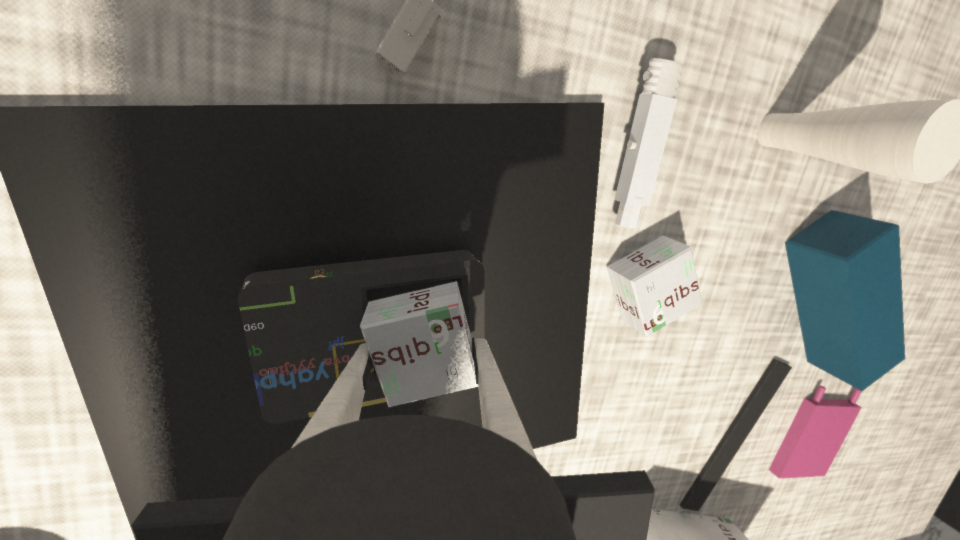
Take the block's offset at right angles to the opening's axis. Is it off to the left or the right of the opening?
right
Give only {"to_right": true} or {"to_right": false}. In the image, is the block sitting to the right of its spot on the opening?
{"to_right": true}
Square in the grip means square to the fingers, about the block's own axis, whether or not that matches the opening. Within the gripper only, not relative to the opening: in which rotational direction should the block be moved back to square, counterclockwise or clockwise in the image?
Clockwise
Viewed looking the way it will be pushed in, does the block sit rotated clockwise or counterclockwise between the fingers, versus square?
counterclockwise
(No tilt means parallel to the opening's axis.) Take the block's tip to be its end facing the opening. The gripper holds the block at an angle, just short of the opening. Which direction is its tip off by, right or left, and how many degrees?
Right, 13 degrees
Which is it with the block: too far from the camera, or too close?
Too close to the camera, 1.6 mm.
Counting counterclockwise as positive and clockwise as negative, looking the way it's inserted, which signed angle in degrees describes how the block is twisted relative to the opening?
12°
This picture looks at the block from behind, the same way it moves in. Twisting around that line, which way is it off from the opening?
Counterclockwise.
